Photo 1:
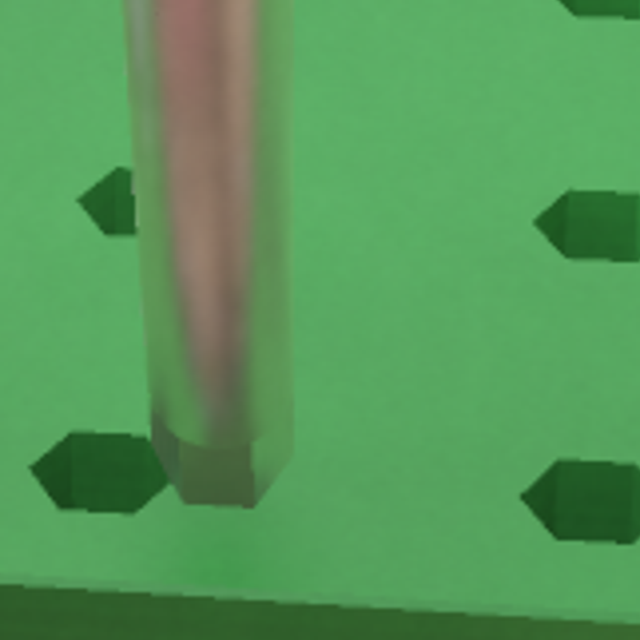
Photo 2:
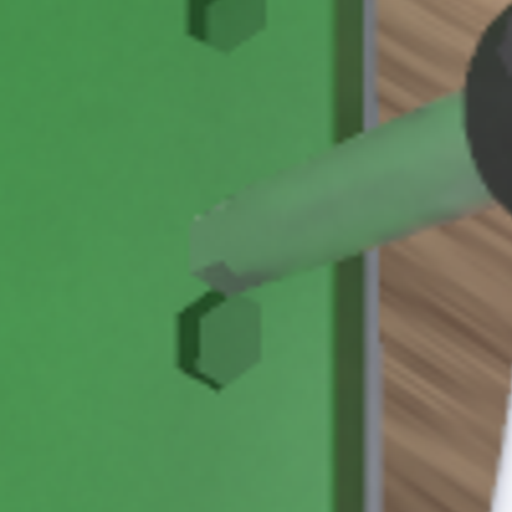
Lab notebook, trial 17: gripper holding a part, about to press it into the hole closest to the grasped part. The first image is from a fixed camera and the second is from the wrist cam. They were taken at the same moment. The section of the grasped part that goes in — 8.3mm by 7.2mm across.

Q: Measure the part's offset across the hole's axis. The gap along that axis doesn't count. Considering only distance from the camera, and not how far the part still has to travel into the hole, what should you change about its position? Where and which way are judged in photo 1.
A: Move it farther from the camera
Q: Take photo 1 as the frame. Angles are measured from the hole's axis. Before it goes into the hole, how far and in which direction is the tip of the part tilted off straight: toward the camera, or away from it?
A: 28.8° away from the camera
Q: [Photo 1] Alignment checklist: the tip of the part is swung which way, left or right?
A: right
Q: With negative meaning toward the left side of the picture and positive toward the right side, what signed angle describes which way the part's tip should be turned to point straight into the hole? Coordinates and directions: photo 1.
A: -1.5°
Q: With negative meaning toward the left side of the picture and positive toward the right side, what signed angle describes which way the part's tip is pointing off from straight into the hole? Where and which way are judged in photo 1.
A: +1.5°
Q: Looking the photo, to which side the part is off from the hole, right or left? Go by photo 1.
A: Right
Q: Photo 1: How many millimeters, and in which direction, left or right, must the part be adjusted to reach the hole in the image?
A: 7.0 mm, left
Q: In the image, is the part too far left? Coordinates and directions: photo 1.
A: No
